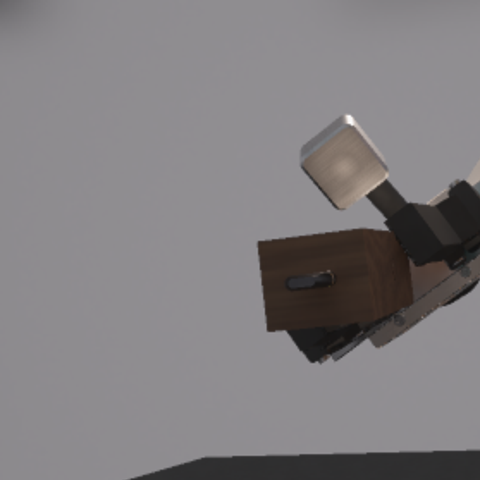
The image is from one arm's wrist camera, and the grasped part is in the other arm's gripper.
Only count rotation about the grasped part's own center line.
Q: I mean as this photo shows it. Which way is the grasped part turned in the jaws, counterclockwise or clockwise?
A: clockwise

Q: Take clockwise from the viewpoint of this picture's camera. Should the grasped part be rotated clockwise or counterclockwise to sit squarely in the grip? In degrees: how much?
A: counterclockwise, 30°
